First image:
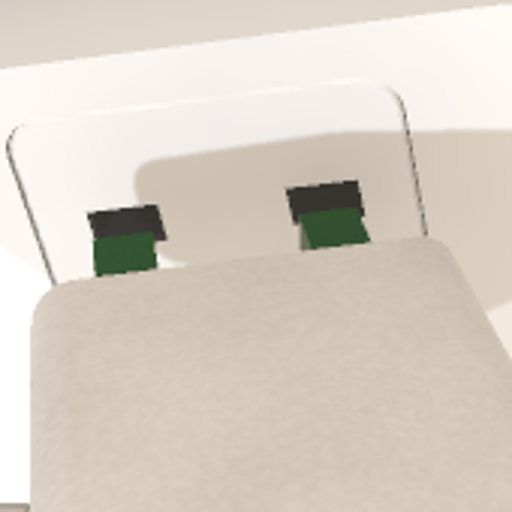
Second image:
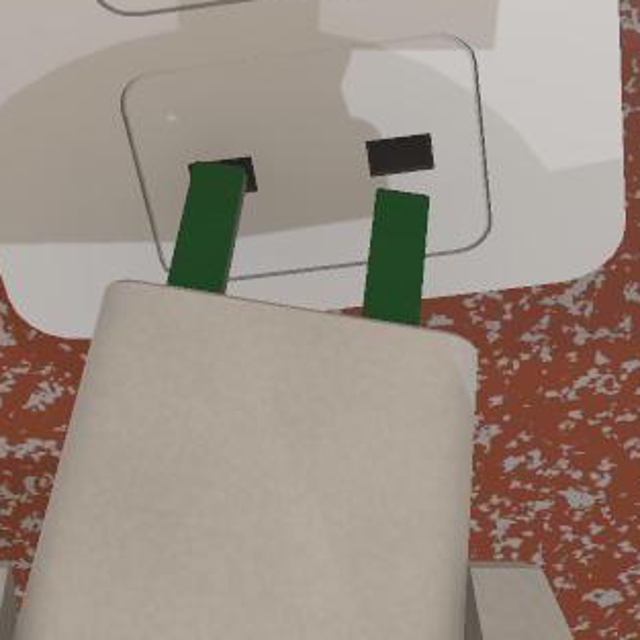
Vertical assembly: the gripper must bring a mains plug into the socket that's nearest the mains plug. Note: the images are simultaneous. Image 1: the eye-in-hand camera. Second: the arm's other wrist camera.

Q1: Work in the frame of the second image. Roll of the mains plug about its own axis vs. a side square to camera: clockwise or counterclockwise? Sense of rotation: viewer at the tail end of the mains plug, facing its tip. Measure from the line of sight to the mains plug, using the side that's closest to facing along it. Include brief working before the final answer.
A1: Across its tip, its midline runs from (196,166) to (428,201)
Square to the camera, that would run from (195,162) to (427,204)
So it's rolled about 4° counterclockwise
Answer: Counterclockwise
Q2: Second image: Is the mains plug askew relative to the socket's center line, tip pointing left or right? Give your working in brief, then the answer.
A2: Tip at (310,183)
30 mm back along its center line: (270,444)
If it were straight, that would be at (326,391)
The difference has a component of 62.1 px left
At about 9.88 px/mm, that's 62.1 / 9.88 = 6.3 mm
Its tail end leans asin(6.3 / 30) = 12° that way, so its tip points right
Answer: Right
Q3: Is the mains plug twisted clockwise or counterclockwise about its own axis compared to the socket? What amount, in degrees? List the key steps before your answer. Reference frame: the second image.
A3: Across its tip, its midline runs from (196,166) to (428,201)
Matched to the socket, that would run from (198,175) to (428,191)
So it's rolled about 9° clockwise
Answer: Clockwise, 9°
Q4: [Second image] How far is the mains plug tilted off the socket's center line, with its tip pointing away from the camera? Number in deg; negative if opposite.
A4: -20
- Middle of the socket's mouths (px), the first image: (225,214)
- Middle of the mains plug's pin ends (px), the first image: (226,238)
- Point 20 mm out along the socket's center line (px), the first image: (215,379)
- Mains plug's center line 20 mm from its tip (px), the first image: (253,342)
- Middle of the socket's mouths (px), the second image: (311,166)
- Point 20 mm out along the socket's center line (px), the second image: (320,290)
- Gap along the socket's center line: 3.1 mm
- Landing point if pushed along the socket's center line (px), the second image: (309,166)
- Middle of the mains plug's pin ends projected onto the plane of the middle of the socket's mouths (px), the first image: (227,215)
